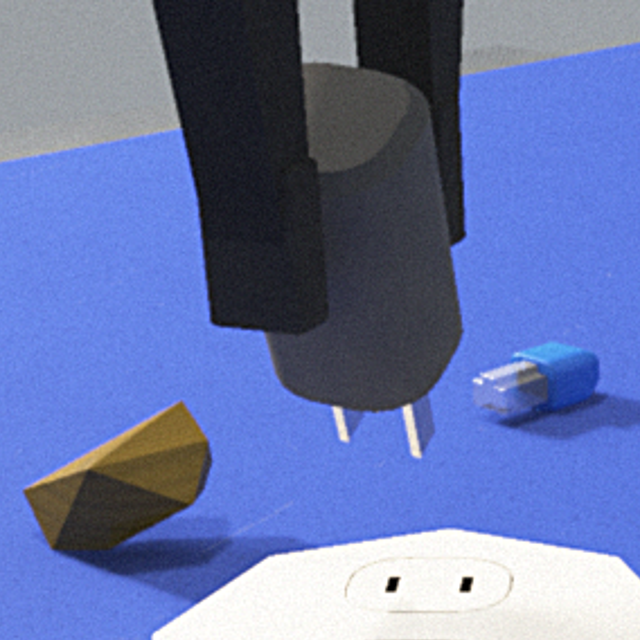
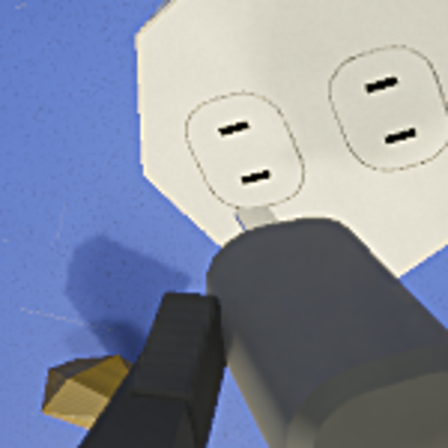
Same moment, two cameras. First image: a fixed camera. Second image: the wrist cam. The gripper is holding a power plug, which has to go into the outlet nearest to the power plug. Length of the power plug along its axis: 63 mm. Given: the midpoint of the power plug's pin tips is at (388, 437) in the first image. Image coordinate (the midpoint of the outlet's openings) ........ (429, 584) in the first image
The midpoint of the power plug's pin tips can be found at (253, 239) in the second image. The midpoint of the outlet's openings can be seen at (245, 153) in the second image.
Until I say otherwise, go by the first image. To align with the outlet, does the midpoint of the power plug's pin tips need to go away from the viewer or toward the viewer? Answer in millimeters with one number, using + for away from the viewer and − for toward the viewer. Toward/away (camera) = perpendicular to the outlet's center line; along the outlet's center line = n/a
4
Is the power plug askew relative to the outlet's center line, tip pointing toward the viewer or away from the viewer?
Away
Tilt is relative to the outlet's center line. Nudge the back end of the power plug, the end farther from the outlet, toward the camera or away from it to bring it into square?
Away from it
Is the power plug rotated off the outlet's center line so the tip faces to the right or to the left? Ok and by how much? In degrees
Right, 6 degrees
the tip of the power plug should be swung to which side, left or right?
left
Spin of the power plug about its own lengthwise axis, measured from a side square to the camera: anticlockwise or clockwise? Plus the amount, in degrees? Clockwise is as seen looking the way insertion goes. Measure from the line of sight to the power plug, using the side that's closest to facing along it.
Clockwise, 32 degrees
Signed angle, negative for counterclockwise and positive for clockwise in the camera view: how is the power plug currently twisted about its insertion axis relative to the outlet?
19°
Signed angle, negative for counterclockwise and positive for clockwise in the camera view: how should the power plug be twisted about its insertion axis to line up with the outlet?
-19°
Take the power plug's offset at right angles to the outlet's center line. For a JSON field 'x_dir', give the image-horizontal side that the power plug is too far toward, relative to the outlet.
left
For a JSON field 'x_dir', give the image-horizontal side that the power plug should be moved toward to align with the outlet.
right
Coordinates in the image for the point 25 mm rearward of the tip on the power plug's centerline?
(364, 322)
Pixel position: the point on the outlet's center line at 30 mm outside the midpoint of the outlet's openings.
(419, 418)
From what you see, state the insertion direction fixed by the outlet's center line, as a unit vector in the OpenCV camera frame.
[0.00, 0.89, 0.46]
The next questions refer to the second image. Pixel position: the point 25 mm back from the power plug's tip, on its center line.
(297, 305)
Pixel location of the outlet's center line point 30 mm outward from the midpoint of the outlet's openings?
(220, 229)
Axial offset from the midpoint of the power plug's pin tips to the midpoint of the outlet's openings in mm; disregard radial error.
28 mm
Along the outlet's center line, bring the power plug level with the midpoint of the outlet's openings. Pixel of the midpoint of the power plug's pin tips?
(272, 166)
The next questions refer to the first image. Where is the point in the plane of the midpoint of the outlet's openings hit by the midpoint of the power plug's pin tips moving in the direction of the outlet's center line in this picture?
(399, 595)
